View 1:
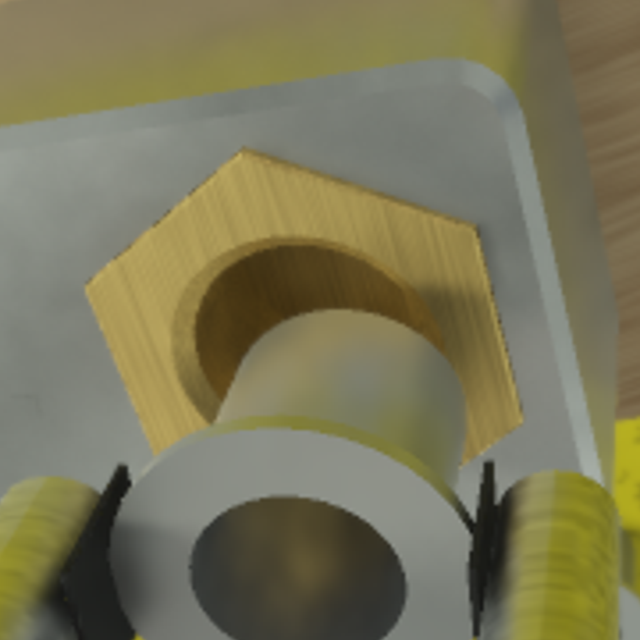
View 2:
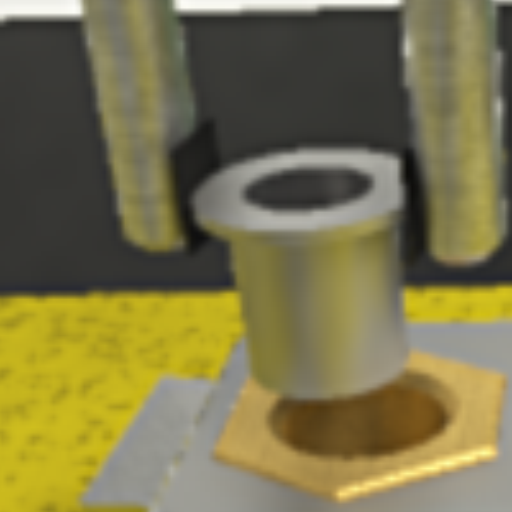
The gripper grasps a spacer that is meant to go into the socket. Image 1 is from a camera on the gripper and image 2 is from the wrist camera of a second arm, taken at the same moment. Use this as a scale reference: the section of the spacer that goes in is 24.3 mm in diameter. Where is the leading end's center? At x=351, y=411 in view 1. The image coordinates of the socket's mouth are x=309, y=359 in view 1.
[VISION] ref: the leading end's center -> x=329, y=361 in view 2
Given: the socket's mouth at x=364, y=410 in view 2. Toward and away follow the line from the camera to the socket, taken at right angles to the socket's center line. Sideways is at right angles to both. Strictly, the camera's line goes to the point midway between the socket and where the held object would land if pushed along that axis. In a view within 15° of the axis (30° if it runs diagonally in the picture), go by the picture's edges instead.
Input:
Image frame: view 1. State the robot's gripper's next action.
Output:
Shift the spacer 5.9 mm to the left. Then push it straight in.
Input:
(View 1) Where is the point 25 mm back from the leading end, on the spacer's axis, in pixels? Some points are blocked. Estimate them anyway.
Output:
x=304, y=563
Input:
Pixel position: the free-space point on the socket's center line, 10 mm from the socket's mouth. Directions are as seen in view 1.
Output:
x=290, y=410
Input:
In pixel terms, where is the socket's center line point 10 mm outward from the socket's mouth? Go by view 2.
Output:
x=357, y=352
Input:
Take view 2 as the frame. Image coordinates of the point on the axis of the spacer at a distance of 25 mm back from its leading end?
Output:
x=310, y=205
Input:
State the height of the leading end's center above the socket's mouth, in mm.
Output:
7.0 mm
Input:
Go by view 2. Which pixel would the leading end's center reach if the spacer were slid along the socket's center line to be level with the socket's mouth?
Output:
x=334, y=402
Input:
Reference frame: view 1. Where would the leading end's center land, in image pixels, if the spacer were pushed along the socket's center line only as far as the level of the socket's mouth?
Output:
x=362, y=375
